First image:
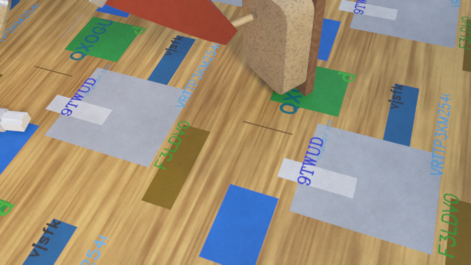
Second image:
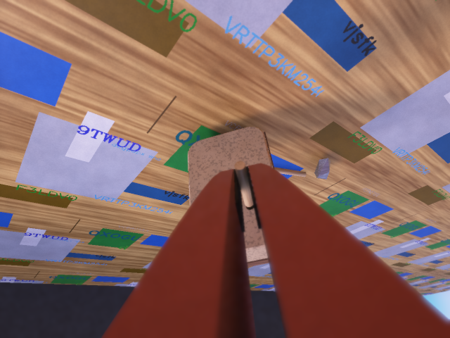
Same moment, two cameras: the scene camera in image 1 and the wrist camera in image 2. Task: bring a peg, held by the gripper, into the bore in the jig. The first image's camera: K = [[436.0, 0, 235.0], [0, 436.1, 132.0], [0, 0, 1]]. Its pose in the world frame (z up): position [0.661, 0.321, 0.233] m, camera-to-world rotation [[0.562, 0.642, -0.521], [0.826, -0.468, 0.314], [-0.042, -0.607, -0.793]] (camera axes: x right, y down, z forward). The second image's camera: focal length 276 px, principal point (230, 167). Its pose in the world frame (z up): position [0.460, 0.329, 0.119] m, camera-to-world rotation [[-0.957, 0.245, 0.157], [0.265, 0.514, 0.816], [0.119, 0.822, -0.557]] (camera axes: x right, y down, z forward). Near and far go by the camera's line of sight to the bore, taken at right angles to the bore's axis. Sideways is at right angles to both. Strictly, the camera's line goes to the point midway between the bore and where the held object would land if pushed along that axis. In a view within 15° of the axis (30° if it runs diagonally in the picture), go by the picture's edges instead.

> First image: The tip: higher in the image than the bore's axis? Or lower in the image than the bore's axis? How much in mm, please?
Higher, 0.1 mm

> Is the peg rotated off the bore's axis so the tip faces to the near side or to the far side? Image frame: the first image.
Near side

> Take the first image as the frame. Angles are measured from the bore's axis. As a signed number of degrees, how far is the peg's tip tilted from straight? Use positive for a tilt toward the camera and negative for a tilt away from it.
+6°
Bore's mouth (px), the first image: (255, 15)
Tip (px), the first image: (251, 17)
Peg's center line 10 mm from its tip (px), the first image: (237, 22)
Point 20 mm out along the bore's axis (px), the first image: (228, 27)
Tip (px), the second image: (249, 203)
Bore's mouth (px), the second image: (250, 205)
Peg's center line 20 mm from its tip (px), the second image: (243, 180)
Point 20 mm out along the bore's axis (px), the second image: (240, 187)
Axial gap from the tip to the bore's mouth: 2.9 mm
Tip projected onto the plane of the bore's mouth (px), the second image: (250, 205)
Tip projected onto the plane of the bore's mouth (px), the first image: (255, 15)

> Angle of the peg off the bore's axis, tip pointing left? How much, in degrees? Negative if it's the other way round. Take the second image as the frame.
6

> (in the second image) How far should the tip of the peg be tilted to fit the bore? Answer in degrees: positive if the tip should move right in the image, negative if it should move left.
+6°
